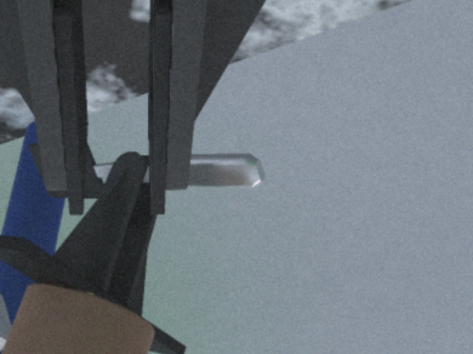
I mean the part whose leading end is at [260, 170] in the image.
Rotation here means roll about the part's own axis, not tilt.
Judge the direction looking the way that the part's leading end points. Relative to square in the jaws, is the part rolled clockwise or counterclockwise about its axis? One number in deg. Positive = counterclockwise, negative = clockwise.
31.2
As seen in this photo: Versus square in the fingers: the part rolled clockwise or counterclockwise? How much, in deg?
Clockwise, 31.2 degrees
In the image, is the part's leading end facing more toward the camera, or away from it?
Toward
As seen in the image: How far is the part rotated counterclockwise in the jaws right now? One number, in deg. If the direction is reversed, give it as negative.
-31.2
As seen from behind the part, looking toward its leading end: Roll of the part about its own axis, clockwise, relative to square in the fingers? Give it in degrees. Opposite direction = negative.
-31.2
